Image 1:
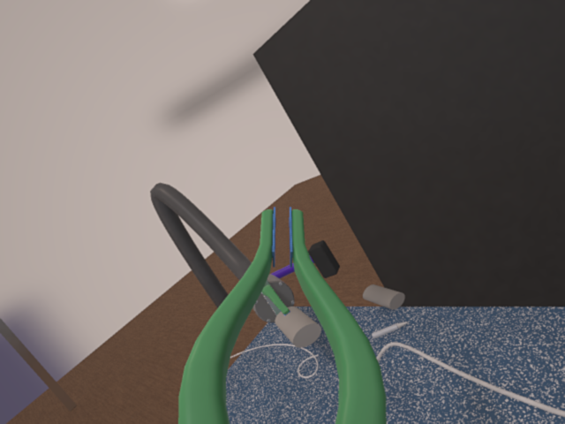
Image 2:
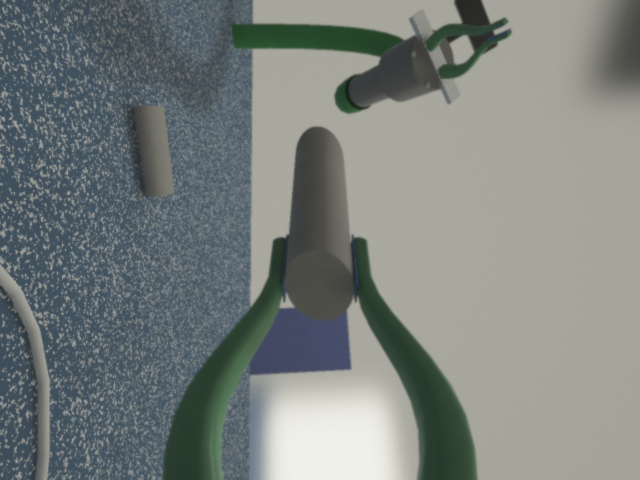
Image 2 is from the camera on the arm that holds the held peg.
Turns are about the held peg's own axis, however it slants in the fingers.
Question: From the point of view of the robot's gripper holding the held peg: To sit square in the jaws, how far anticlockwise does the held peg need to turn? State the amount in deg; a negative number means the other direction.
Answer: -6

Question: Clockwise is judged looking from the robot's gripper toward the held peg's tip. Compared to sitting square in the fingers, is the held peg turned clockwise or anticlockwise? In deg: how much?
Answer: 6° anticlockwise

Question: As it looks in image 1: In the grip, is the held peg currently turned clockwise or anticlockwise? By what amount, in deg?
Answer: 6° clockwise

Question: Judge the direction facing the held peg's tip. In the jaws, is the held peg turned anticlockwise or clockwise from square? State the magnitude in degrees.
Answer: 6° clockwise
